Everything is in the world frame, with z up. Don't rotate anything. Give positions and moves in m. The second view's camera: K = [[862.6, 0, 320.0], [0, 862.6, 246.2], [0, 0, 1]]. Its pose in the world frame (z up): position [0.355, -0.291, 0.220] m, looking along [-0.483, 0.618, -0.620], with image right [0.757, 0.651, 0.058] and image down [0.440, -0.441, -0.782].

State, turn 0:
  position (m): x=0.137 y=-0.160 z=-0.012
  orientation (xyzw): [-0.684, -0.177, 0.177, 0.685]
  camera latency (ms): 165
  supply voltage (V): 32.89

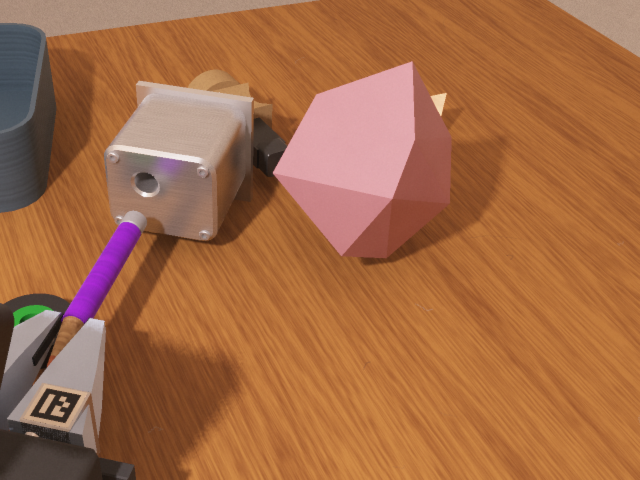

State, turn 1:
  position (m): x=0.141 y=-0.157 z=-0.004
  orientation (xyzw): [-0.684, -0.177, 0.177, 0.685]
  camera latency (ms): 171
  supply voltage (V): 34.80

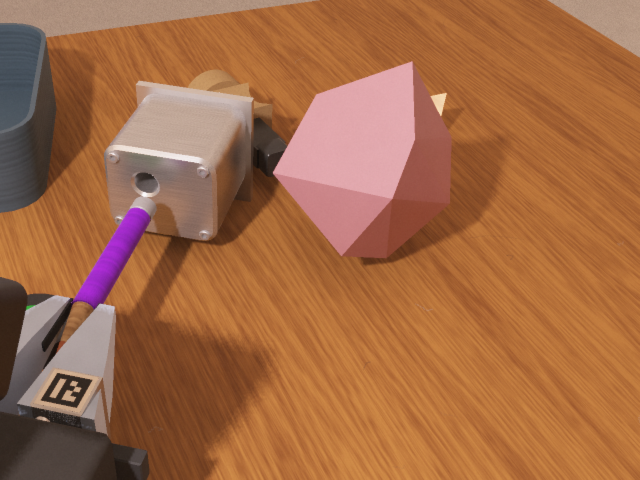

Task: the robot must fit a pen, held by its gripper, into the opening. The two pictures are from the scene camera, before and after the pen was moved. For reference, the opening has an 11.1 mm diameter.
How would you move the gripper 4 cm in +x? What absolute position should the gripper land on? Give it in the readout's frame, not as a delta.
x=0.181 y=-0.157 z=-0.004
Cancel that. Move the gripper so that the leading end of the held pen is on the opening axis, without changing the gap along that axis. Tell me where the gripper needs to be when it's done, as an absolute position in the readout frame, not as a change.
x=0.137 y=-0.159 z=-0.002
